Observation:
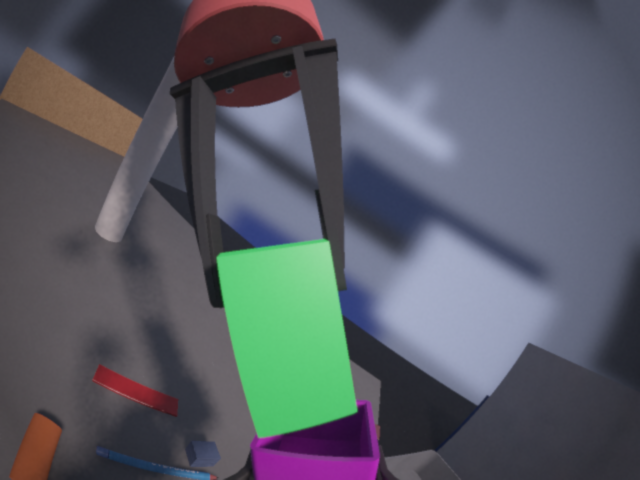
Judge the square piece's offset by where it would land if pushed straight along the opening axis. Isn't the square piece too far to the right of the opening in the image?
No

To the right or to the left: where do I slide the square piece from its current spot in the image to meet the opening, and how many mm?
To the right, 8 mm

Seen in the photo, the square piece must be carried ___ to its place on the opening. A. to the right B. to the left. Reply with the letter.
A

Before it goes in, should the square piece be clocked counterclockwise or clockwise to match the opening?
clockwise

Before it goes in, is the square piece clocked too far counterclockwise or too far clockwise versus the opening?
counterclockwise

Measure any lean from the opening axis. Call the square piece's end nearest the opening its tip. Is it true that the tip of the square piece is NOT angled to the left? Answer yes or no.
yes

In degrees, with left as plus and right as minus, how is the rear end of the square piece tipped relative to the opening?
+11.4°

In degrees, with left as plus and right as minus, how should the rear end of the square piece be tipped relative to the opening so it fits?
-11.4°

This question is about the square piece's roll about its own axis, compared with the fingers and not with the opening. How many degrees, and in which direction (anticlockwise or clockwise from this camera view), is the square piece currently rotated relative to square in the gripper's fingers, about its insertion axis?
22.2°, anticlockwise

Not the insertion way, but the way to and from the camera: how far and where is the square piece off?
6 mm too far from the camera

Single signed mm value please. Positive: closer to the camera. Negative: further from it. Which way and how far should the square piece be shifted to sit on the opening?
6
